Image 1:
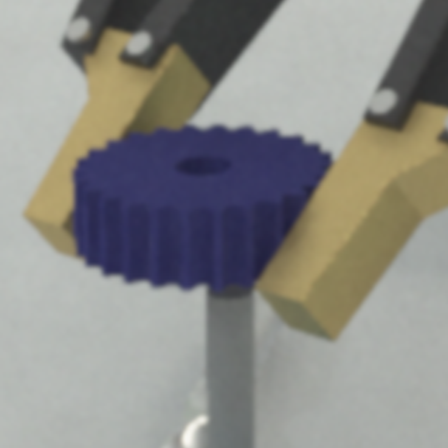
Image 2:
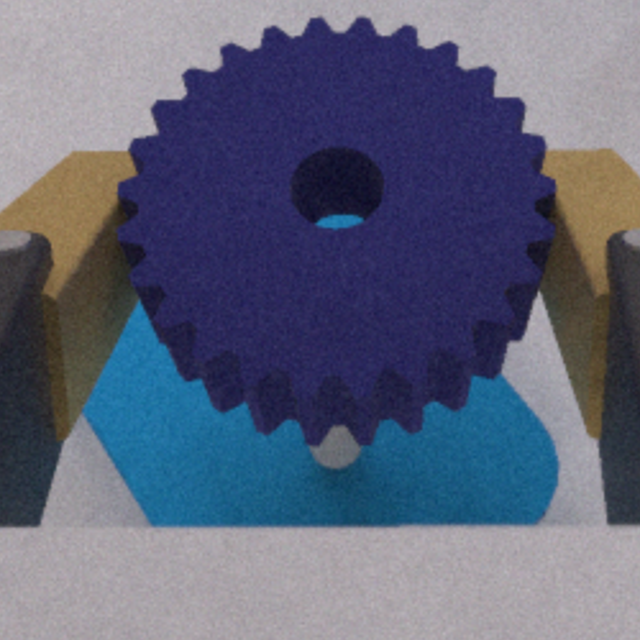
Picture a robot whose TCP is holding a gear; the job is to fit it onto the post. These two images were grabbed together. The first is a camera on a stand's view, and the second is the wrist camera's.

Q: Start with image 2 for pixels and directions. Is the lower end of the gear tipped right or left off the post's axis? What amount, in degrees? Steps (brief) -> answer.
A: Lower end at [342, 251]
10 mm back along its center line: [338, 207]
If it were straight, that would be at [338, 207]
The difference has a component of 0.0 px left
At about 9.73 px/mm, that's 0.0 / 9.73 = 0.0 mm
Its rear end leans asin(0.0 / 10) = 0° that way
Answer: 0°
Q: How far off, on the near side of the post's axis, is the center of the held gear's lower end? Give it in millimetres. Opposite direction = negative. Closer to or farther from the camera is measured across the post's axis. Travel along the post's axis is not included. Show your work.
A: Image 2: lower end at [342, 251], post at [318, 312]
Image 1: lower end at [203, 243], post at [230, 290]
Let g be the gap along the axis, d the offset away from image 2's camera, and s the offset to the right in image 2
s ≈ 3.3 mm
In image 2 it looks 6.2 mm out along the axis: 0.41 g + 0.91 d - 0.03 s = 6.2
In image 1 it looks 8.2 mm out along the axis: 0.92 g - 0.31 d + 0.22 s = 8.2
Solving: g = 9.1 mm, d = 2.8 mm
Answer: -2.8
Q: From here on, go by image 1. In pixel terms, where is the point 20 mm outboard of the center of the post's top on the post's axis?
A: [229, 182]
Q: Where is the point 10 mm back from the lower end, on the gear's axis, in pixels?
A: [203, 189]
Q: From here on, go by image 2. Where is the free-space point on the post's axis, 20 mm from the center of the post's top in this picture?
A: [308, 231]
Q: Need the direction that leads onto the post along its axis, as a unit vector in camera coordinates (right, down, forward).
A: [0.00, 0.53, 0.85]
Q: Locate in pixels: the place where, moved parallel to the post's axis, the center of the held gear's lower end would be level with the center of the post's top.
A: [344, 286]
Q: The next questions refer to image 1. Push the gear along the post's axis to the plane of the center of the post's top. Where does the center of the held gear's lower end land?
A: [203, 291]
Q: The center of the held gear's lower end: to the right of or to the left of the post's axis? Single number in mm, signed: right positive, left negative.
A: -4.4
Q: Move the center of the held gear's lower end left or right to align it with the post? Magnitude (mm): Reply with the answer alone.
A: Right, 4.4 mm
